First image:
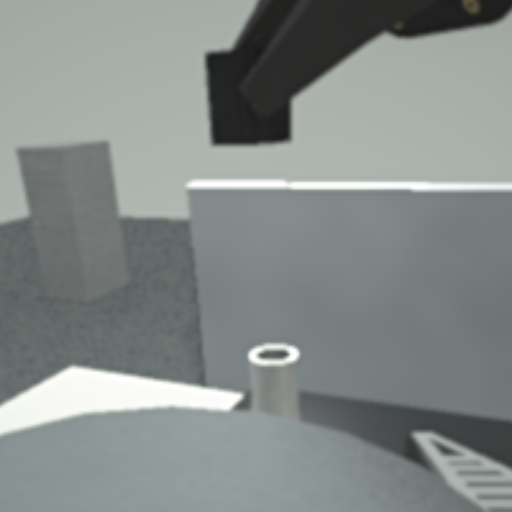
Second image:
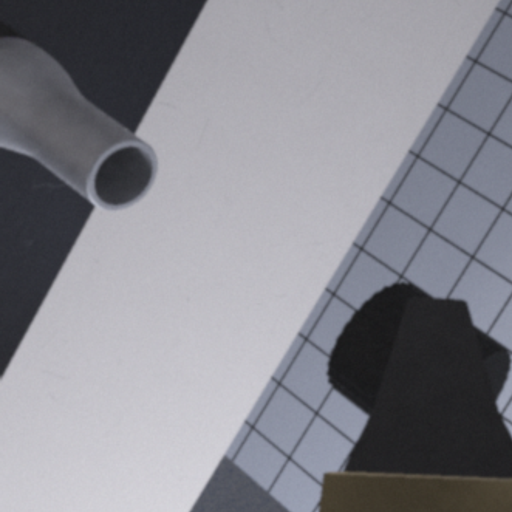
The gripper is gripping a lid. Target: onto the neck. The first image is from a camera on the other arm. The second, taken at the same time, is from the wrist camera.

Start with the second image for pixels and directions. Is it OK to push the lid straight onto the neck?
No. Move the lid 3.4 mm down in the image and 2.0 mm towards the camera. Then guide it straight on.
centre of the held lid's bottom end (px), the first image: (251, 142)
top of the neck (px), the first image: (273, 354)
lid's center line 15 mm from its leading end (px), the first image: (248, 78)
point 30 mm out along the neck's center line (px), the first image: (269, 258)
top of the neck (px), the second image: (124, 176)
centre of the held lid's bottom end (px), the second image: (373, 337)
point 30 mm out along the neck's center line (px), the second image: (230, 255)
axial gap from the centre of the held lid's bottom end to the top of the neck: 61.1 mm
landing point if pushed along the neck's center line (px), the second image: (142, 167)
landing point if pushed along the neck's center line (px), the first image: (261, 356)
